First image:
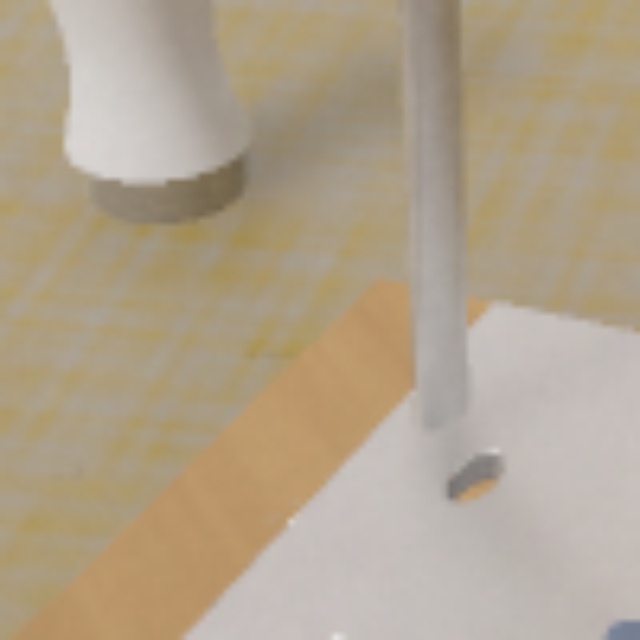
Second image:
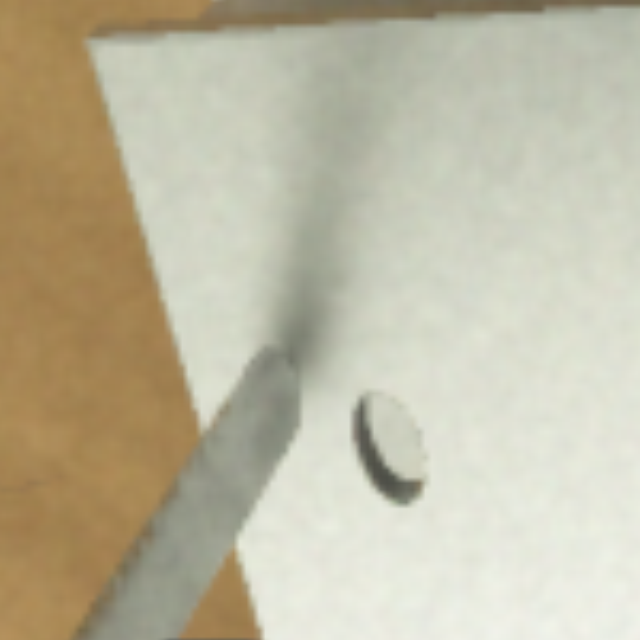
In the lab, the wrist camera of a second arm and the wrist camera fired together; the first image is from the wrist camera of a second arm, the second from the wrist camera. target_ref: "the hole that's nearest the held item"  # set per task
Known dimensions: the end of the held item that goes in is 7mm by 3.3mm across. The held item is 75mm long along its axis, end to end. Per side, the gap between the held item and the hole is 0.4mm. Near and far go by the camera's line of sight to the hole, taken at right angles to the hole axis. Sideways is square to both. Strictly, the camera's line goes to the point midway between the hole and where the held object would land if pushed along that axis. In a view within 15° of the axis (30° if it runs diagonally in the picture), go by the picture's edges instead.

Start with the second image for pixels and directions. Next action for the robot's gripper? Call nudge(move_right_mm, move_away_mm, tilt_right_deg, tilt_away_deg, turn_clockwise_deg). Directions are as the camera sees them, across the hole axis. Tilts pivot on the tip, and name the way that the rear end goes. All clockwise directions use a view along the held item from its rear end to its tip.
nudge(7.4, 0.2, -1, 4, -8)
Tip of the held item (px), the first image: (441,414)
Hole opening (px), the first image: (475,476)
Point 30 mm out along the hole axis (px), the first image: (440,170)
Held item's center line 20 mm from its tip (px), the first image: (436,215)
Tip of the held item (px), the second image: (273,398)
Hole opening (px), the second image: (389,448)
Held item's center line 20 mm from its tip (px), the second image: (185,542)
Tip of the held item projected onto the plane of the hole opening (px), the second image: (284,383)
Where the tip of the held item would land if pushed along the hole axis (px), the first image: (444,434)
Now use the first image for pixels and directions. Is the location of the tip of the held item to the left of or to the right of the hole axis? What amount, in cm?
0.2 cm left
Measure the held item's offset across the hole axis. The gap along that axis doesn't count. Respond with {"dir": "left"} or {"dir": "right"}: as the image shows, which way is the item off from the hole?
{"dir": "left"}
